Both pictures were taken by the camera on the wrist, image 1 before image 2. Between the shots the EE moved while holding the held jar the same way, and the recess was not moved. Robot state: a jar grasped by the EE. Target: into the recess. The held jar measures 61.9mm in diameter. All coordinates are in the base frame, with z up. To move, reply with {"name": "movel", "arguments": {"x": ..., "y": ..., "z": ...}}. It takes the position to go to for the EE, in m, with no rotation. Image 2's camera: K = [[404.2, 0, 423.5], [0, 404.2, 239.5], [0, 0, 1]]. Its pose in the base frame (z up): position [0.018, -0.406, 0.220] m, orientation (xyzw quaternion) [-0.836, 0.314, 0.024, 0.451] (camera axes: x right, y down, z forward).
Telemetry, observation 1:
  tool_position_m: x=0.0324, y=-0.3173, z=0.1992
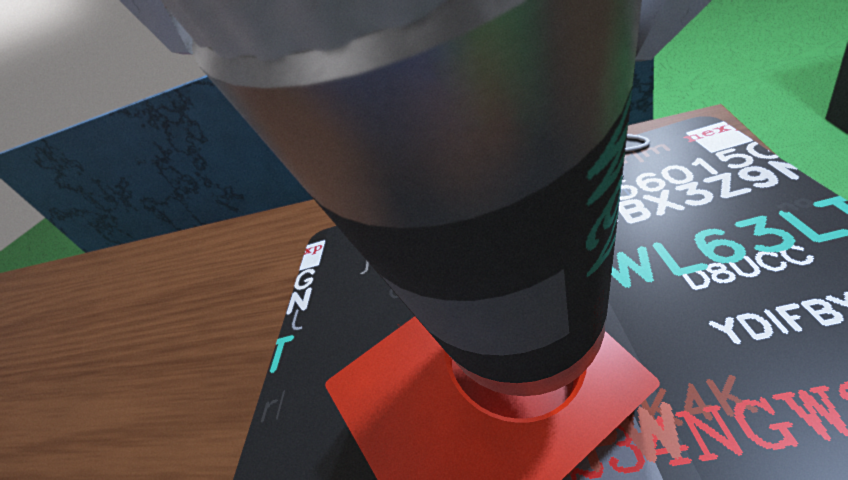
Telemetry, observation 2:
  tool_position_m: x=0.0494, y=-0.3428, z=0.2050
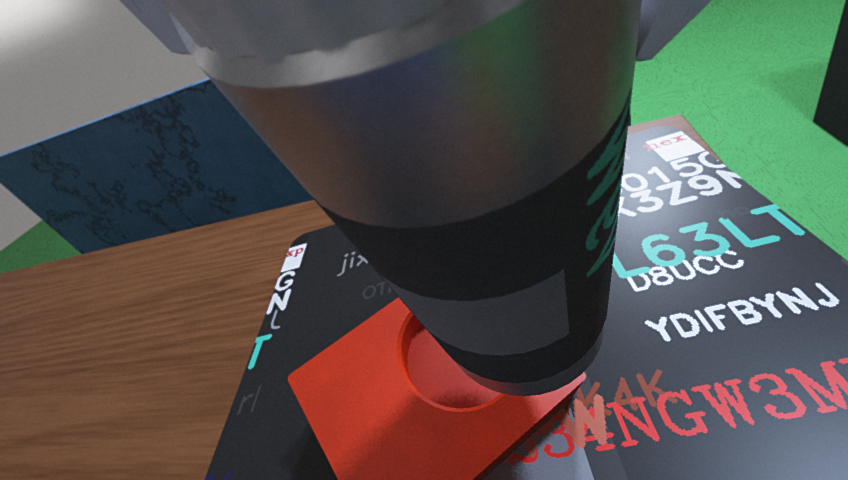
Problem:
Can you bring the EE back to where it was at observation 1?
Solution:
{"name": "movel", "arguments": {"x": 0.0324, "y": -0.3173, "z": 0.1992}}
